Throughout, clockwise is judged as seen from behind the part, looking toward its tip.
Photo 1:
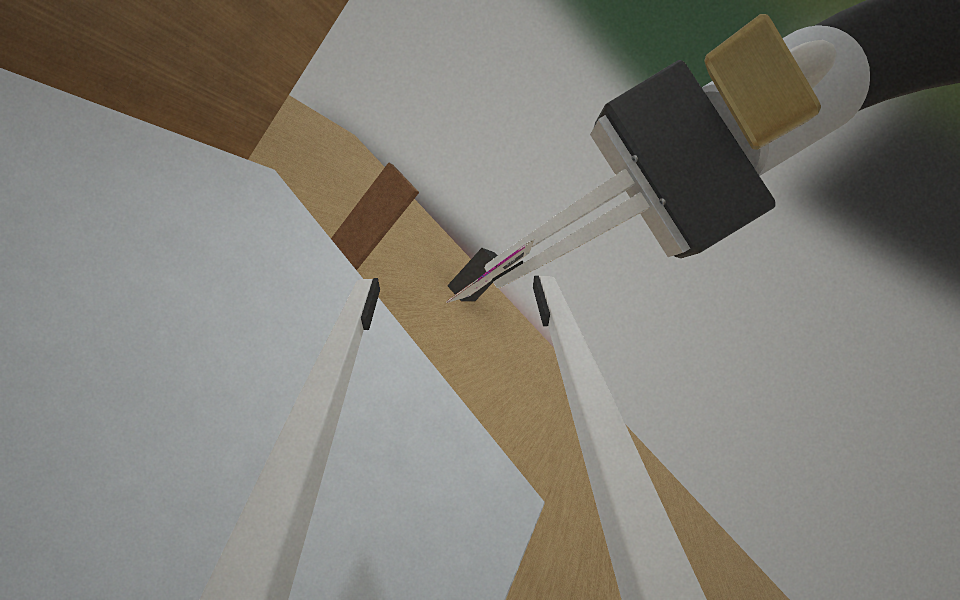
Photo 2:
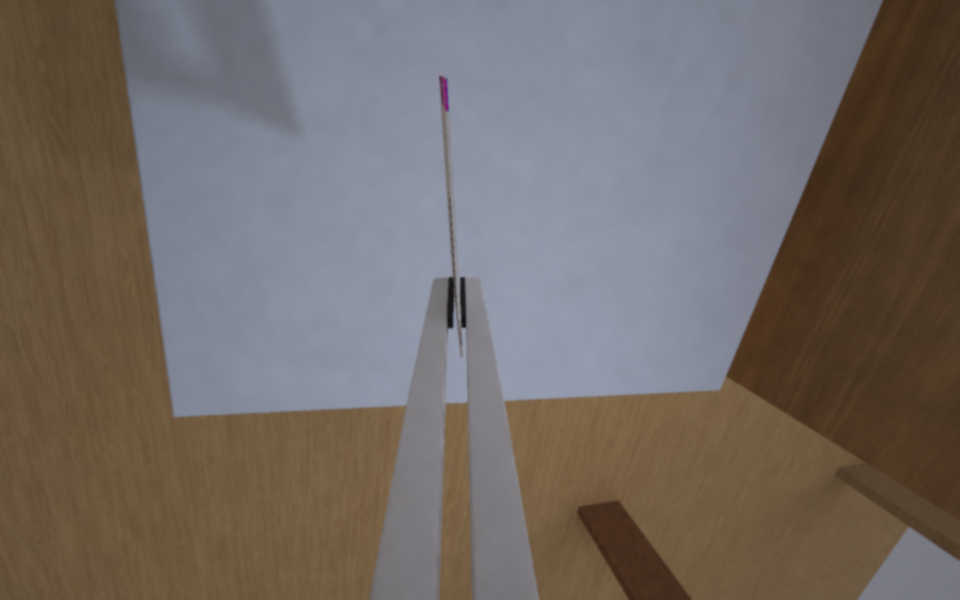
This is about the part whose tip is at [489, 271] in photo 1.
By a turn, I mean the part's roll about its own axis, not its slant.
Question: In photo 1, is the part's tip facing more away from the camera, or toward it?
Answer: toward
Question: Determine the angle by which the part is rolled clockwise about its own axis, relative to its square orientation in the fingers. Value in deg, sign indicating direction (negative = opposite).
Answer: 3.9
